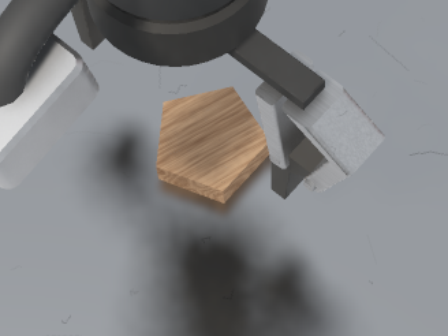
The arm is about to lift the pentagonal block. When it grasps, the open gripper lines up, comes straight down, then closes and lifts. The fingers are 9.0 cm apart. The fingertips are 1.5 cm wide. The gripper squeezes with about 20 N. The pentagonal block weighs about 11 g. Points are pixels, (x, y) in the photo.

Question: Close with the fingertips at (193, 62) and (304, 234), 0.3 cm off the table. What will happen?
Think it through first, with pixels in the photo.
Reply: Way in: clear.
The fingers overlap it by 0.9 cm from their tips.
Width at the pads: 3.6 cm
Once gripped, the pads press on it about 20° from head-on.
Weight: about 11 g
Center of mass: (209, 143), 1.4 cm horizontally from the middle of where it's gripped
The pads can hold that.
Answer: It's held firmly, and lifts cleanly.
